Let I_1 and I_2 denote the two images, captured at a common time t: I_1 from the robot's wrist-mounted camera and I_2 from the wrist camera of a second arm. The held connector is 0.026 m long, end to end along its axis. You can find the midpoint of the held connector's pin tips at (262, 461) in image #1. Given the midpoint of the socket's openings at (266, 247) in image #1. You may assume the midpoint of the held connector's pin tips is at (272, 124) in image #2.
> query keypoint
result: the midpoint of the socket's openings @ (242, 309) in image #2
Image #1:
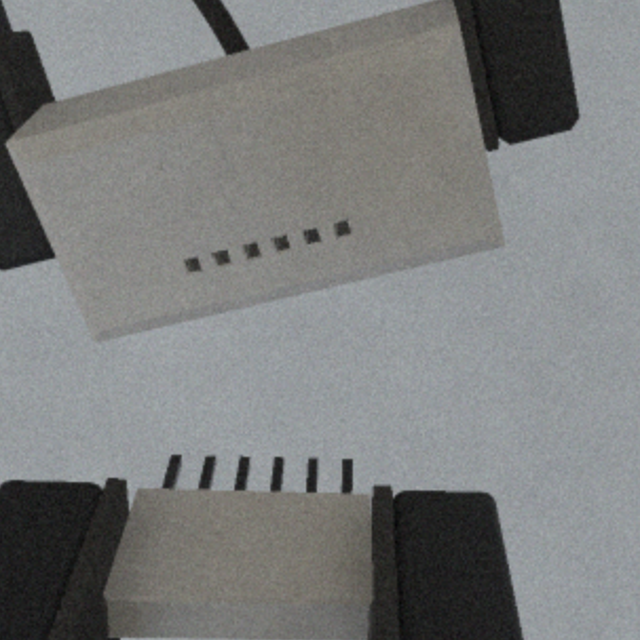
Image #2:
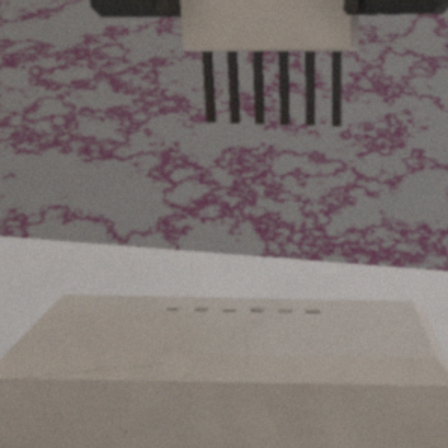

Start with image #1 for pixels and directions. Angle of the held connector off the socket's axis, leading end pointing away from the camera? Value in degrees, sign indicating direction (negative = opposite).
+2
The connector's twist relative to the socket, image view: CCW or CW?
CW
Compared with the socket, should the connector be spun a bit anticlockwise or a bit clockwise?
anticlockwise
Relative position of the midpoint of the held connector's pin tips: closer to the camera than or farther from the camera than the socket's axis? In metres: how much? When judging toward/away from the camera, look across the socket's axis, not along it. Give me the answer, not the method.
0.014 m farther
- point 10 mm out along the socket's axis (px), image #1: (258, 284)
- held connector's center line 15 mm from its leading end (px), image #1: (250, 545)
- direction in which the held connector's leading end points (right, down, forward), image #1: [-0.03, -0.52, 0.86]
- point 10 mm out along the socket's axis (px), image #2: (241, 230)
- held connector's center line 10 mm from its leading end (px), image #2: (270, 42)
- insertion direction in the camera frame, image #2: [-0.02, 0.93, 0.38]
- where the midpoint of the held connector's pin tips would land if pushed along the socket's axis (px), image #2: (271, 278)
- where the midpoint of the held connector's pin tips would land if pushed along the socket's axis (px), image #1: (279, 365)
